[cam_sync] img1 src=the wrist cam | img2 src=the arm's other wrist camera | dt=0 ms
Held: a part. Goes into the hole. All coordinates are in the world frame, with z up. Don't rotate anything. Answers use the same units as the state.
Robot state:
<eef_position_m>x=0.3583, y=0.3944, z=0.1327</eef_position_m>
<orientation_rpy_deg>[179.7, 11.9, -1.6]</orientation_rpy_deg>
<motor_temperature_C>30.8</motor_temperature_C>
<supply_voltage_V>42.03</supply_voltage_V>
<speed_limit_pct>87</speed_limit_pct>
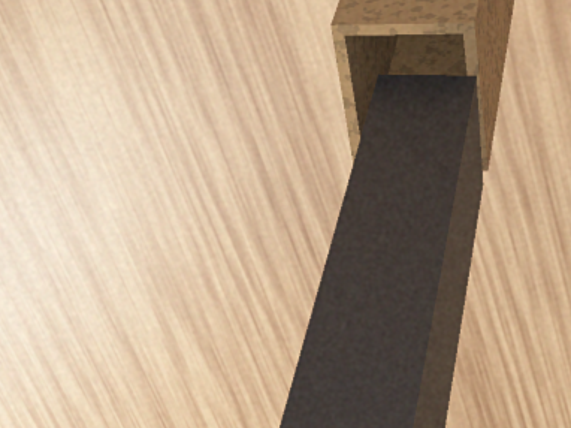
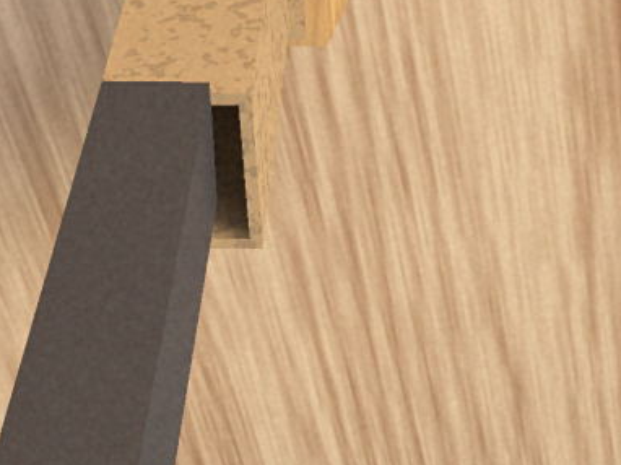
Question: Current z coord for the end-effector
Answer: 0.1327
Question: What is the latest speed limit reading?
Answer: 87%
